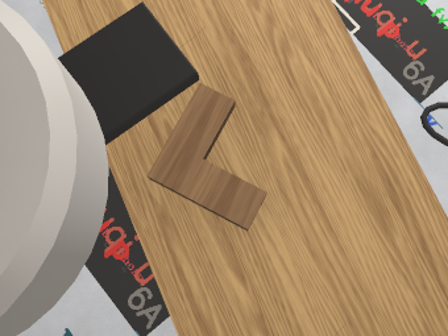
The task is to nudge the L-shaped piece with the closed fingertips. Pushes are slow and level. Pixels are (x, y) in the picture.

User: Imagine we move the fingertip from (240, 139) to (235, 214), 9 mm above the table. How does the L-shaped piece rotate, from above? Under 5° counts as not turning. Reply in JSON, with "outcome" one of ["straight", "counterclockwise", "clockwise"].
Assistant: {"outcome": "clockwise"}
